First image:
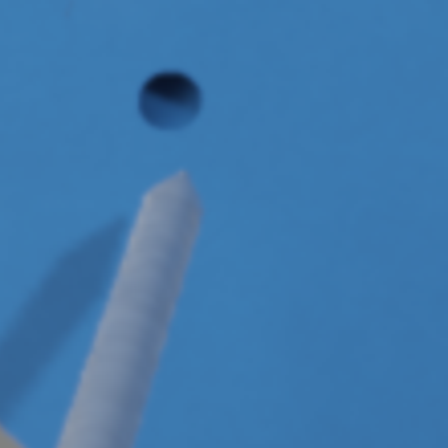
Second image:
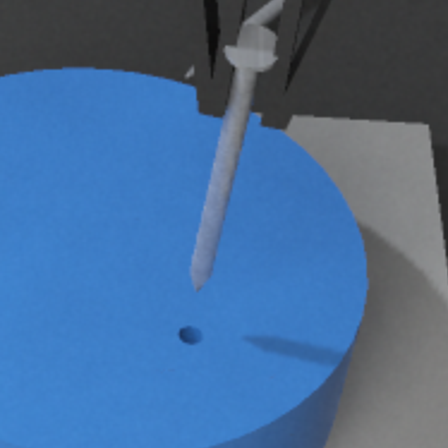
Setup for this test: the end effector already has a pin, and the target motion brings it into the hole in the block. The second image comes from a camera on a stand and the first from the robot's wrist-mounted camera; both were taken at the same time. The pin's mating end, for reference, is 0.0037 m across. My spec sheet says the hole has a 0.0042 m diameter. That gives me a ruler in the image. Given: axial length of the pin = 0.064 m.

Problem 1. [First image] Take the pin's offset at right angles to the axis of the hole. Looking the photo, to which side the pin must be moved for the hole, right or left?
Left
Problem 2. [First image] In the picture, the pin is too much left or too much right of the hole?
Too much right
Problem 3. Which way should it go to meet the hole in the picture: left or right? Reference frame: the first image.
Left
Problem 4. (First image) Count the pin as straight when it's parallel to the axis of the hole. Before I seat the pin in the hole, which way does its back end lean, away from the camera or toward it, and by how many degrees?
Toward the camera, by 4 degrees.
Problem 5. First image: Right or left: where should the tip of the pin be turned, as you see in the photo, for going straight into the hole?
left
